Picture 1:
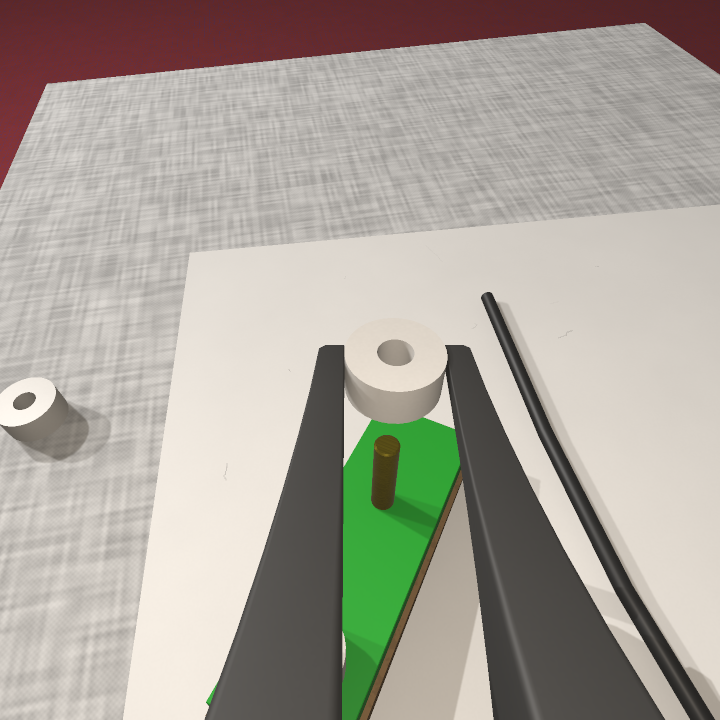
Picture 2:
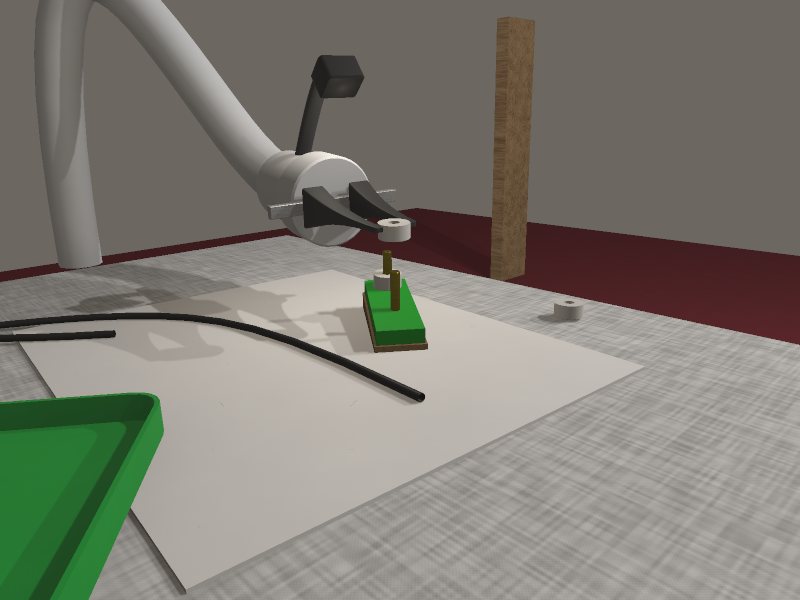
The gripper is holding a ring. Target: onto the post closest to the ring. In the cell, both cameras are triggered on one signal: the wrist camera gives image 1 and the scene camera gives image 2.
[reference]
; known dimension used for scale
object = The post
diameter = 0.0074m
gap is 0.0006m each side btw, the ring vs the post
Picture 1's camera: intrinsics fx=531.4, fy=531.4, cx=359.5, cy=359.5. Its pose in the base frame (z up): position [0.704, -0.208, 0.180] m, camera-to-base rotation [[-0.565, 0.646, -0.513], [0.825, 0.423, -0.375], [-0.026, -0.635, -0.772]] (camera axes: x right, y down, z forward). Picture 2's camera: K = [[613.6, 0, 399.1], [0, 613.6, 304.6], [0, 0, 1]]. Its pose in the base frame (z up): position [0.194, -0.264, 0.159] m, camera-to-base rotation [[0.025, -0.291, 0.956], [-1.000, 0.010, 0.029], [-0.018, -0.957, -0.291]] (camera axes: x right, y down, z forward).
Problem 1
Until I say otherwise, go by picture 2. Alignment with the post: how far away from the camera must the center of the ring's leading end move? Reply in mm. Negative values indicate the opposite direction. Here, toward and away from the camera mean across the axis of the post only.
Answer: -0.4
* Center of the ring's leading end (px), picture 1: [392, 385]
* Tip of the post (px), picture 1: [387, 444]
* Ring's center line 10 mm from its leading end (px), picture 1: [395, 357]
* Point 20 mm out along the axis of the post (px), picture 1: [391, 398]
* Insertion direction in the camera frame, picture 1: [-0.01, 0.70, 0.72]
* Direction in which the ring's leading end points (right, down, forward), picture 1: [-0.01, 0.69, 0.72]
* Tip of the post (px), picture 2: [394, 271]
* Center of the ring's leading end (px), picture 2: [394, 237]
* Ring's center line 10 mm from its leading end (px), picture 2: [393, 224]
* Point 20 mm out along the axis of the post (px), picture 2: [394, 245]
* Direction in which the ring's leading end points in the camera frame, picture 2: [0.01, 0.93, 0.37]
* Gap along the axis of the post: 25.5 mm
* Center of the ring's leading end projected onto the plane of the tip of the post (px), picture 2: [394, 271]
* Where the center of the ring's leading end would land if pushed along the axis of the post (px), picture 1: [387, 446]

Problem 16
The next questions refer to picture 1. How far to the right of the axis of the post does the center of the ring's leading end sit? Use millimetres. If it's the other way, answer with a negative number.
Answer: 0.1
